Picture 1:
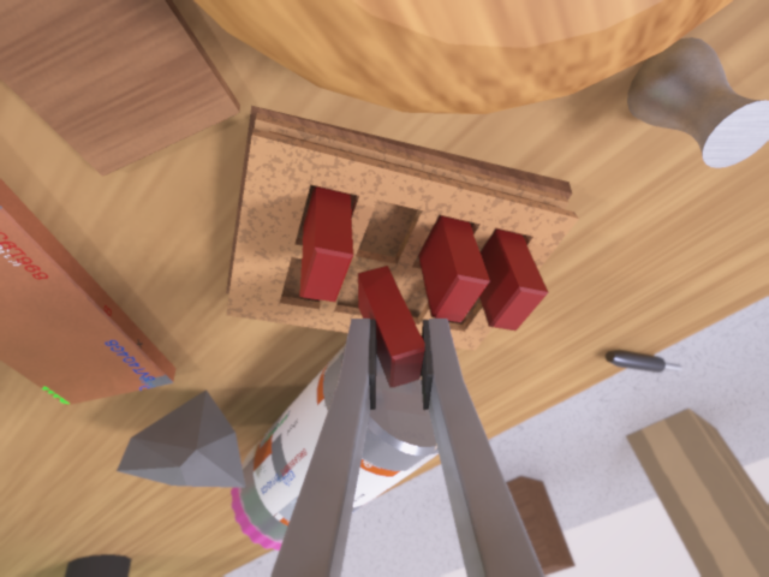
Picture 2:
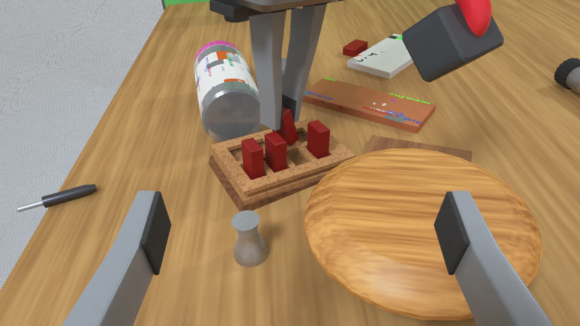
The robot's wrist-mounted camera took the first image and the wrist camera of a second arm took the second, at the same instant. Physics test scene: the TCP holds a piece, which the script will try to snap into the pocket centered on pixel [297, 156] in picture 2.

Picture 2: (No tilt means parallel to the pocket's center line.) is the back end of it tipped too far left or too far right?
left

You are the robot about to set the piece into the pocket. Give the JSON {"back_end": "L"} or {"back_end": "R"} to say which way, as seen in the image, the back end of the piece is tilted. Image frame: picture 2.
{"back_end": "L"}

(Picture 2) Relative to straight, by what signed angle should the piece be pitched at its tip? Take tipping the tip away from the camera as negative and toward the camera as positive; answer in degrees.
+7°

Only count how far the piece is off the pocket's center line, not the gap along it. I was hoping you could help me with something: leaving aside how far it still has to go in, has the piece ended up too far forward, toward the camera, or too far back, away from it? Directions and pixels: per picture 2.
back

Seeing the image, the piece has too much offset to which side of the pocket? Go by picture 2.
The left

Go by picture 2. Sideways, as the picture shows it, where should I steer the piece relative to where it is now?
Further right

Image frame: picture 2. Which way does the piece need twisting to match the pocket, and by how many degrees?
Clockwise, 19°

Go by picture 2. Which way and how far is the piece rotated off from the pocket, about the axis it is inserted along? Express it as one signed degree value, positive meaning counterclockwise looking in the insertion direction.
+19°

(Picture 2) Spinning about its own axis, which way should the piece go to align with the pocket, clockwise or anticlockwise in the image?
It should go clockwise.
